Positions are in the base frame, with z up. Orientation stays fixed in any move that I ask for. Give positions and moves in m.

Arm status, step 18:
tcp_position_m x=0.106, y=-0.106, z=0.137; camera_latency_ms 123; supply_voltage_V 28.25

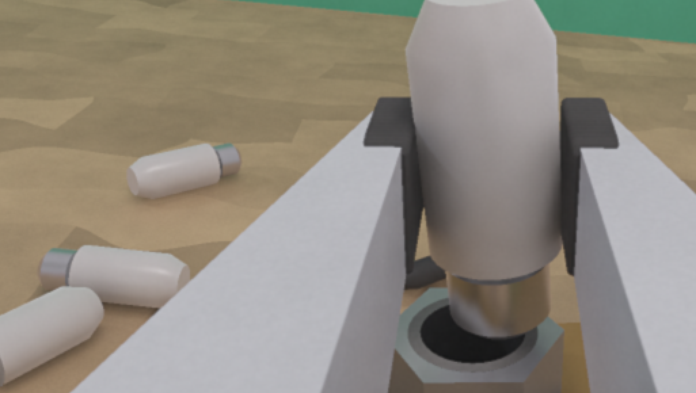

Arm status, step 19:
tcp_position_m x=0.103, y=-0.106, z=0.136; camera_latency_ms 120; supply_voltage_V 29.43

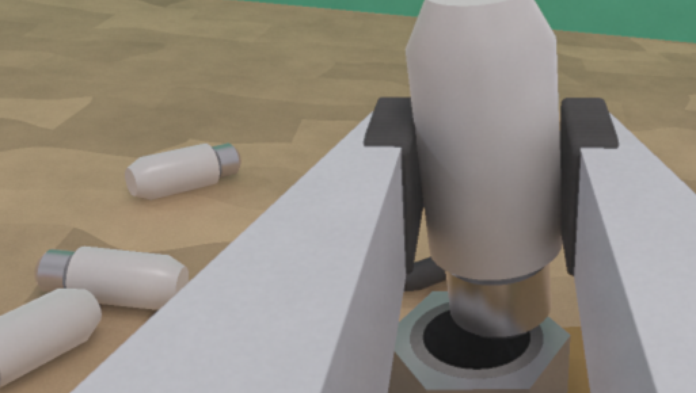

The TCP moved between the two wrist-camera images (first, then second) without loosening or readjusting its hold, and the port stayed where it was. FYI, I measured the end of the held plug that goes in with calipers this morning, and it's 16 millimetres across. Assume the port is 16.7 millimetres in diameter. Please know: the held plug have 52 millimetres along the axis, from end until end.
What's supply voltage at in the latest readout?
29.43 V
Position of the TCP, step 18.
x=0.106, y=-0.106, z=0.137
